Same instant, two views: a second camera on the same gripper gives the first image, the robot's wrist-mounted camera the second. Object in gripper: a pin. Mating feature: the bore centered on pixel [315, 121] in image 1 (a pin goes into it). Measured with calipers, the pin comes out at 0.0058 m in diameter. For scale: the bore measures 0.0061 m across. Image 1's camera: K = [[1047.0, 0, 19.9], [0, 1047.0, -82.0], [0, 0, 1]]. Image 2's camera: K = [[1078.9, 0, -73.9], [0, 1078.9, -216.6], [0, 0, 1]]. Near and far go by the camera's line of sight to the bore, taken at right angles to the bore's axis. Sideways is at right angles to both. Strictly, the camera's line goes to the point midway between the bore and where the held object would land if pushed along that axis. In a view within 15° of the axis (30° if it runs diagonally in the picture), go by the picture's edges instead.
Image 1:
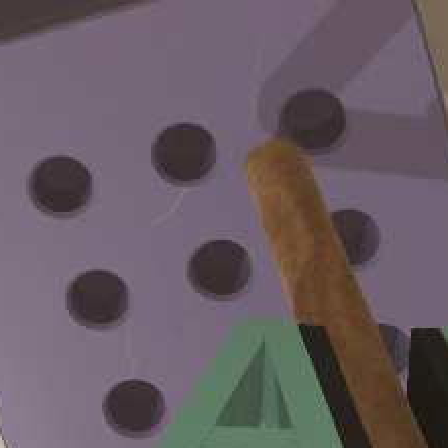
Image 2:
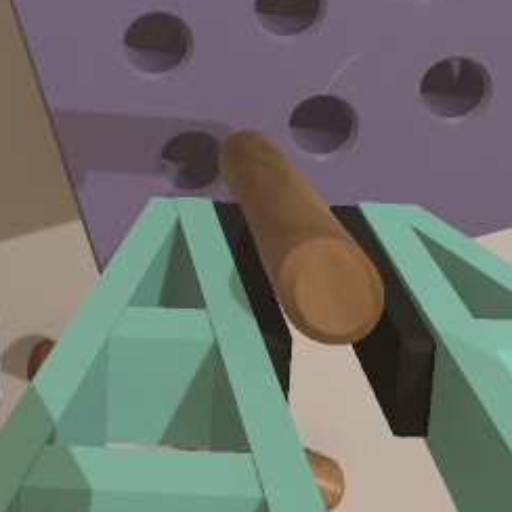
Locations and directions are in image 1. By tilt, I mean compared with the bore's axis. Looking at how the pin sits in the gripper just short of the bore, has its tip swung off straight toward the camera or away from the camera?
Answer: Its tip has swung 22° toward the camera.
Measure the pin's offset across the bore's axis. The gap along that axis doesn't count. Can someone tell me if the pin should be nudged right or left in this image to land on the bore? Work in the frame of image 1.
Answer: It should be nudged right.
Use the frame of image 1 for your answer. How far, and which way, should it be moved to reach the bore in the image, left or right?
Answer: 5.1 mm right
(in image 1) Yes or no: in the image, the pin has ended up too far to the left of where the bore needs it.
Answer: Yes
